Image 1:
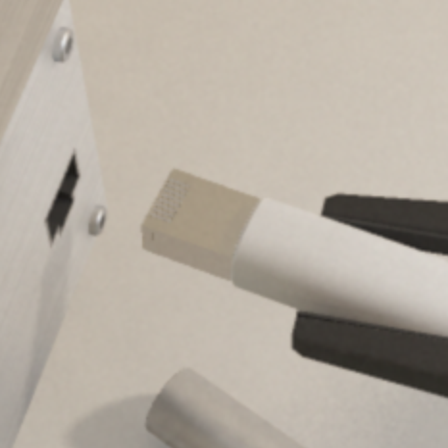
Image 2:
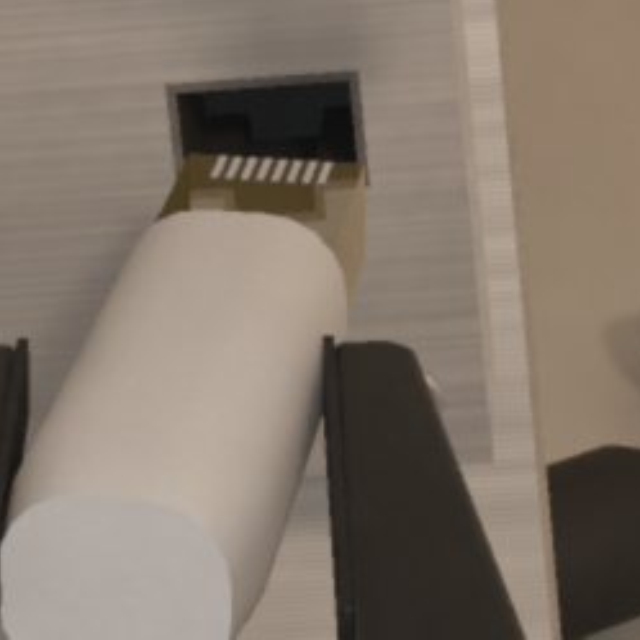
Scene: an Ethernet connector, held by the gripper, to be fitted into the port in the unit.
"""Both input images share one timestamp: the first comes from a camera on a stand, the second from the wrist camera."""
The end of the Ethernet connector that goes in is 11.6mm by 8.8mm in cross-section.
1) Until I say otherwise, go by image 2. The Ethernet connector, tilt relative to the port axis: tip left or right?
Right
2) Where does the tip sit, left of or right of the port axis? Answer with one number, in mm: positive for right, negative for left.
+1.5
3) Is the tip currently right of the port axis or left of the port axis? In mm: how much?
1.5 mm right
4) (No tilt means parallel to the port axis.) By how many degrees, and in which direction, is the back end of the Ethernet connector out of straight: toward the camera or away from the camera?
2°, away from the camera
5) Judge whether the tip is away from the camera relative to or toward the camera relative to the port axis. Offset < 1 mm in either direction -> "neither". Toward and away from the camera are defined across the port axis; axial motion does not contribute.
Toward
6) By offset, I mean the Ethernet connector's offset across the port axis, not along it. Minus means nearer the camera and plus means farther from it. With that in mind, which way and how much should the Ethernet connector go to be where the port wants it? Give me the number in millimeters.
+1.2 mm
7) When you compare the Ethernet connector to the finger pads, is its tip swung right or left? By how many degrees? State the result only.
10° right
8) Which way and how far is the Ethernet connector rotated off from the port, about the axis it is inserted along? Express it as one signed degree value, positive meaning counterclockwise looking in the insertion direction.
-5°
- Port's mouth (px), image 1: [62, 197]
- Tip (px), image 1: [157, 208]
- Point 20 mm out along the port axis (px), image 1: [185, 228]
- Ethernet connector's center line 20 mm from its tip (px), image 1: [277, 251]
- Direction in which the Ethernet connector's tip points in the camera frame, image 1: [-0.92, -0.32, 0.24]
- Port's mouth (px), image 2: [267, 135]
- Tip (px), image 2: [277, 204]
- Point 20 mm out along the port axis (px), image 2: [245, 248]
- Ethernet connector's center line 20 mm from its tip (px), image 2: [221, 337]
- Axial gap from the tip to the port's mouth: 14.9 mm
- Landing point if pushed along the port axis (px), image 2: [291, 123]
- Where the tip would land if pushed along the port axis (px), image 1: [66, 185]
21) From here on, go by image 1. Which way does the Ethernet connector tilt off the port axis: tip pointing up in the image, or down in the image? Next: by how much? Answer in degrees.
5° up
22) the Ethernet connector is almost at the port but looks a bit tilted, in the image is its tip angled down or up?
its tip is angled up.
